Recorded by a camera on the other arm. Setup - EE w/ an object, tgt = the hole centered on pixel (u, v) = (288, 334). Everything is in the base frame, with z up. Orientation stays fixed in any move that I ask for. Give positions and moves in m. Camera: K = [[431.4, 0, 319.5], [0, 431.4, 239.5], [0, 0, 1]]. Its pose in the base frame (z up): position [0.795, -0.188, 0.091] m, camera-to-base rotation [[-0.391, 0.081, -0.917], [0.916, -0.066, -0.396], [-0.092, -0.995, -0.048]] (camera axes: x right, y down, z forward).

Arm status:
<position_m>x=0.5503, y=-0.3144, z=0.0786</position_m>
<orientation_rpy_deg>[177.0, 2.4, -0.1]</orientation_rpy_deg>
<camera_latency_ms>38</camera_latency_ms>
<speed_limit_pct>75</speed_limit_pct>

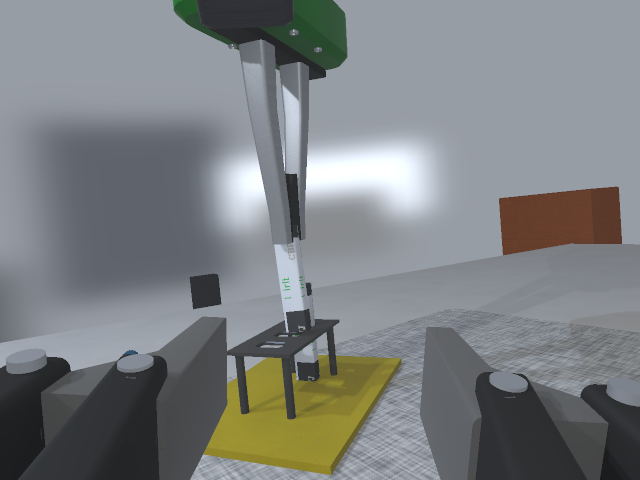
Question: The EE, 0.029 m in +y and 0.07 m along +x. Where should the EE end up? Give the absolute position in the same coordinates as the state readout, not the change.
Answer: x=0.6203, y=-0.2854, z=0.0786

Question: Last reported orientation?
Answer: [177.0, 2.4, -0.1]
